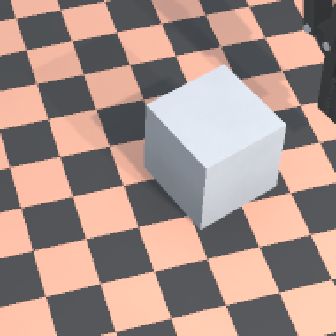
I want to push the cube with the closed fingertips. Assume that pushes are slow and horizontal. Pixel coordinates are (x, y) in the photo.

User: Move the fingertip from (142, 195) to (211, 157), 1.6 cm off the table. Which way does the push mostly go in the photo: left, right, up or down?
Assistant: right

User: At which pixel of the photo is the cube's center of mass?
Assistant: (212, 146)

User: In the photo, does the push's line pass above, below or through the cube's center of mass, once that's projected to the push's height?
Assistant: Through it

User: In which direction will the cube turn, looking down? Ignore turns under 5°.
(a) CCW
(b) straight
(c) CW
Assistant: b
